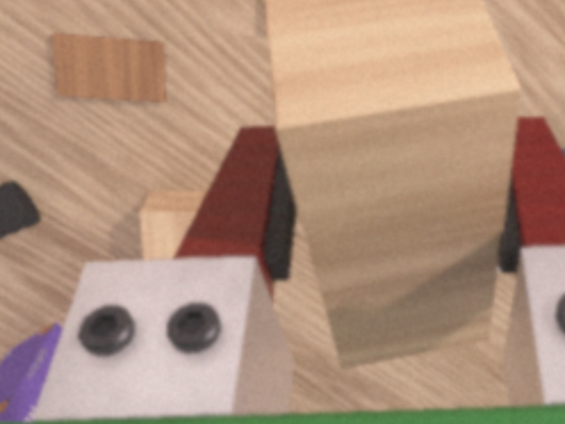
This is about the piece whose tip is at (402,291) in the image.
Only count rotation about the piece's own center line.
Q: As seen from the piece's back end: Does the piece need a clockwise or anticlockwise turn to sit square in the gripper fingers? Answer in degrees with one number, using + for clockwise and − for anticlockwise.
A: 10

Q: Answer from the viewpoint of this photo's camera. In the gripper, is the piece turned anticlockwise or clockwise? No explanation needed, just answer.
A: Anticlockwise

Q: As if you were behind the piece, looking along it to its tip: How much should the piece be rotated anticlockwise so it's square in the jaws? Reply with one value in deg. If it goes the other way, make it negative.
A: -10
